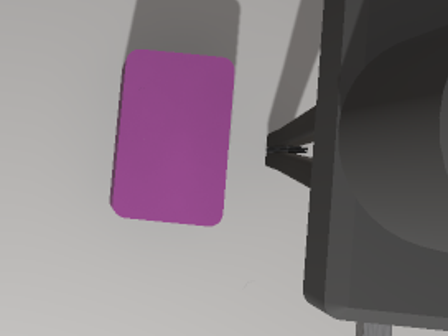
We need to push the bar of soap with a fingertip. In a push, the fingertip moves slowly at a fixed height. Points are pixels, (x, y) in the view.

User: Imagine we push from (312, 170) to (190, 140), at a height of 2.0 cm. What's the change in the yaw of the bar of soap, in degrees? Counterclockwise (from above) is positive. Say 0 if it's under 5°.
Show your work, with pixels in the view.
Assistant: In the view, it goes mostly left.
The center of mass is at (169, 137).
The push's line passes through the center of mass.
Pushing left, through the center of mass, slides it with almost no turn.
Answer: 0
